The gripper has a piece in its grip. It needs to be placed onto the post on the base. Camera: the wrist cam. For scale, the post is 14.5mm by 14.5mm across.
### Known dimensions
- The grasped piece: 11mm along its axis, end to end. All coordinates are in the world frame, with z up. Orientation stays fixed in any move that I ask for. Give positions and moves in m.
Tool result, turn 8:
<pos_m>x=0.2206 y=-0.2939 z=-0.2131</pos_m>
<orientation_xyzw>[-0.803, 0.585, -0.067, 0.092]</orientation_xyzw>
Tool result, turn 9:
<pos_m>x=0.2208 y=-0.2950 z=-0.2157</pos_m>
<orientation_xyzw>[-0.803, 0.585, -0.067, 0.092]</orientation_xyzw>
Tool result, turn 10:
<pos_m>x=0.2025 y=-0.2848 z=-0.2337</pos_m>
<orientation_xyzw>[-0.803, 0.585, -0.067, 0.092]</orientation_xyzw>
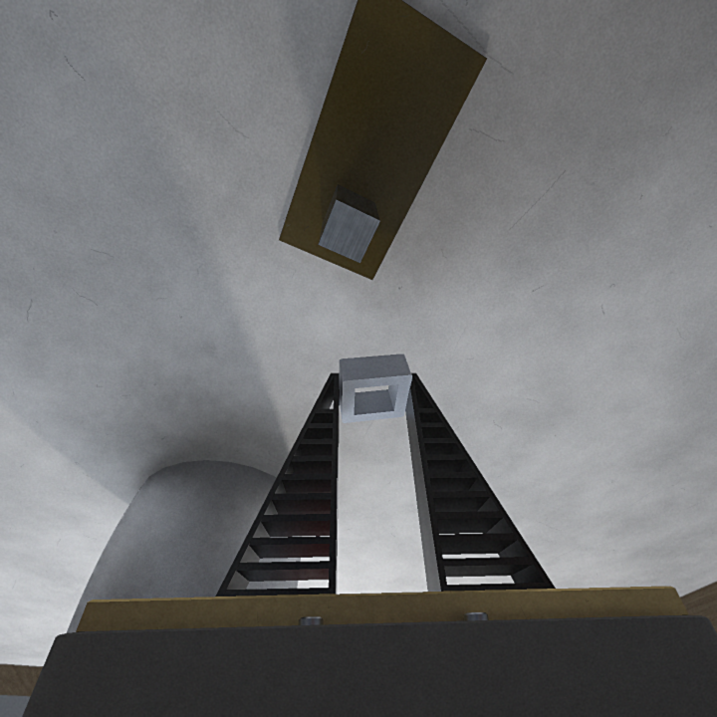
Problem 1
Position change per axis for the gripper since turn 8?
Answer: x=-0.0181 y=0.0091 z=-0.0206
